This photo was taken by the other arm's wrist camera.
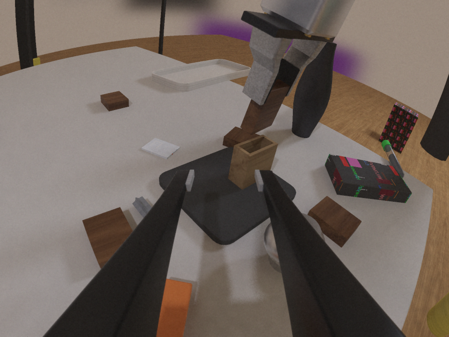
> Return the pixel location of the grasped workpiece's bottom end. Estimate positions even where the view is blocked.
(256, 126)
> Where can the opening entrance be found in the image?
(257, 144)
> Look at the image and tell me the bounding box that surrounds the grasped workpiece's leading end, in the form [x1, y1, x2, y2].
[240, 118, 270, 135]
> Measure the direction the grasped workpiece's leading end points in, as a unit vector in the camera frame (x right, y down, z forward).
[-0.27, 0.68, 0.68]
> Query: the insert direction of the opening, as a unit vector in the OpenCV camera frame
[-0.13, 0.79, 0.59]
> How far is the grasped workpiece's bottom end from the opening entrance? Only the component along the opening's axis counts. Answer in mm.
14.5 mm
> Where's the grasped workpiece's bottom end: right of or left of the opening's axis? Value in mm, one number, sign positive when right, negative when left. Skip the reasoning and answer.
-3.8
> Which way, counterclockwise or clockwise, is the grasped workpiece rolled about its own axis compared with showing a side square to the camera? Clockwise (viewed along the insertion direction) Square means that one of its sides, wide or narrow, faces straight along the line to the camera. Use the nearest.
Clockwise
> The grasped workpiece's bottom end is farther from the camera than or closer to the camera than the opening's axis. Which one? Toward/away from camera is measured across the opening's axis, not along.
Farther
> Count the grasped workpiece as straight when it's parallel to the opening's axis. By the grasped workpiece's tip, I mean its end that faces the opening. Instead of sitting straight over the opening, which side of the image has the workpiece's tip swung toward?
Left
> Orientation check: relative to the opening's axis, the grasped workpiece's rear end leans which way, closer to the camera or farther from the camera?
Closer
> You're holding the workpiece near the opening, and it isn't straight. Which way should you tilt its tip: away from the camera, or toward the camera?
toward
